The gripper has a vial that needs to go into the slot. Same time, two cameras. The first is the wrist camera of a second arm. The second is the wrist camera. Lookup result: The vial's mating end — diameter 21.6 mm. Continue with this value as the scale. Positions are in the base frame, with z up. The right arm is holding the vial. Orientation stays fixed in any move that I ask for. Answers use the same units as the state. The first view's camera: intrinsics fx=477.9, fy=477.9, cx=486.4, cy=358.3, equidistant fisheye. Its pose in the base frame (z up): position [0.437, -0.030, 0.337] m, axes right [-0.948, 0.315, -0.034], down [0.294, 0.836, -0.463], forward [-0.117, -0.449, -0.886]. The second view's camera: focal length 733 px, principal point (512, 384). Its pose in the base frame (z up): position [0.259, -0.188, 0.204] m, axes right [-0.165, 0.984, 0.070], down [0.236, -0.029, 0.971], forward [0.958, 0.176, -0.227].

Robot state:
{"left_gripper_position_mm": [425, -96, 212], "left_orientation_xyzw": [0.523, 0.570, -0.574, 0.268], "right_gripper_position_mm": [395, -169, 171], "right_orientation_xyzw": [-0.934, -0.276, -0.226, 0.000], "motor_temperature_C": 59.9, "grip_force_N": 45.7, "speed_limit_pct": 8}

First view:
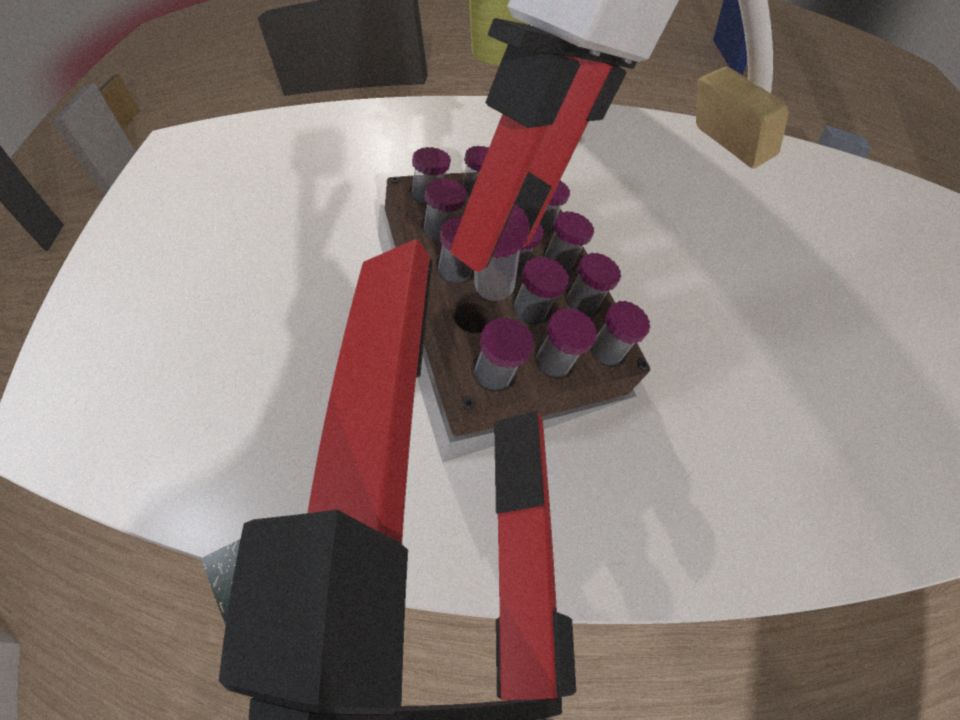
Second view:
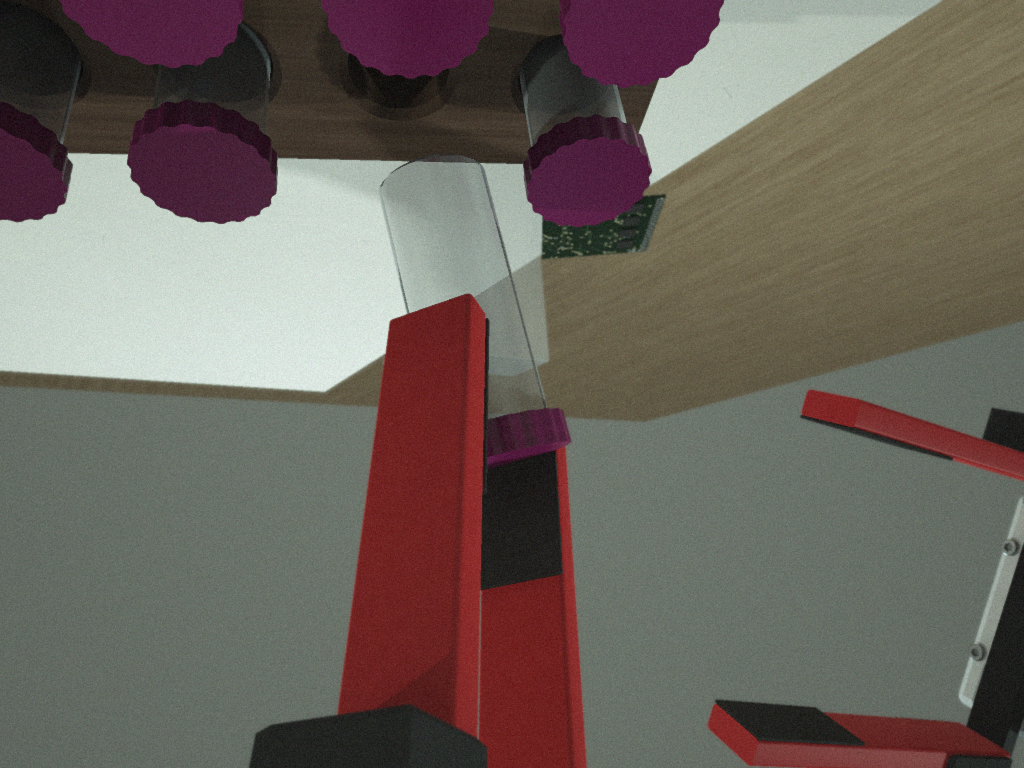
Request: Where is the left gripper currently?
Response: [425, -96, 212]
